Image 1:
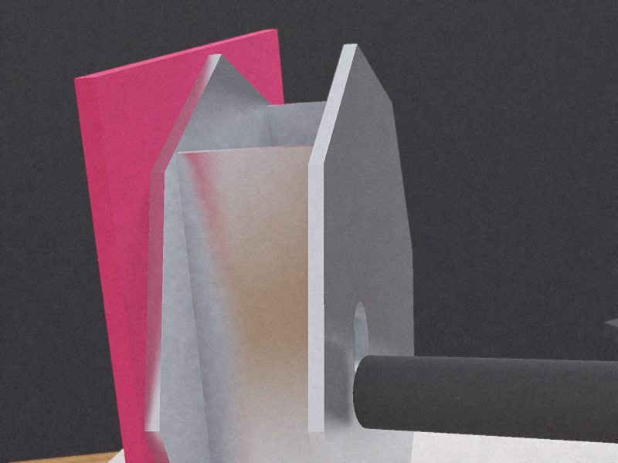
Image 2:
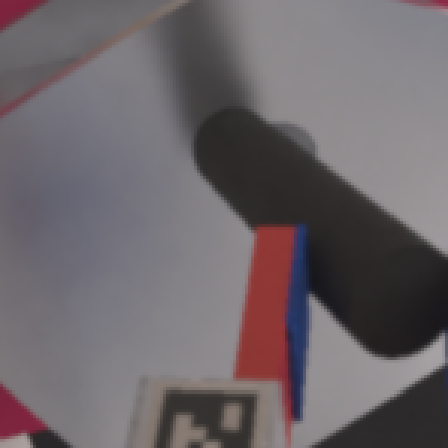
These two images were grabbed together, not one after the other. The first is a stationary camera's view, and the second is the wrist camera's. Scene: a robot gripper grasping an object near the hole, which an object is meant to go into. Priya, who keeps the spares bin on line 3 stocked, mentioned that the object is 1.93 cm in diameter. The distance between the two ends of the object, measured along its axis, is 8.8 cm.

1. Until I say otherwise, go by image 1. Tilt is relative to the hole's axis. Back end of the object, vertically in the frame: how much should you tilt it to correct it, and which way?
2°, up

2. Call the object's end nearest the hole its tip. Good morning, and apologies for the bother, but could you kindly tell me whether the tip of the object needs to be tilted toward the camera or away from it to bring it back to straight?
Toward

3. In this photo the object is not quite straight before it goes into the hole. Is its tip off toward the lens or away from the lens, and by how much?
Away from the lens, 15°

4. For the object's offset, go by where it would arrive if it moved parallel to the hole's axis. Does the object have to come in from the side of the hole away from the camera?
No

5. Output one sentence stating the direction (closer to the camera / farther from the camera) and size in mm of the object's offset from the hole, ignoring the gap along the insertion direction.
The object is 5.1 mm closer to the camera.
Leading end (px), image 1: (368, 391)
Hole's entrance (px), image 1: (361, 344)
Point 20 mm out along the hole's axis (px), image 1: (434, 343)
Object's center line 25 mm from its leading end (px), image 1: (458, 395)
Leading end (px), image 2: (232, 147)
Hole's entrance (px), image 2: (271, 164)
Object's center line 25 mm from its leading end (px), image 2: (268, 180)
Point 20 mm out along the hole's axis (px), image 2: (299, 211)
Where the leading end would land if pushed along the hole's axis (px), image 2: (229, 141)
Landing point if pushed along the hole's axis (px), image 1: (358, 391)

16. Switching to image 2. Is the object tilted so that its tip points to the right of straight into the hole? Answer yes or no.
no
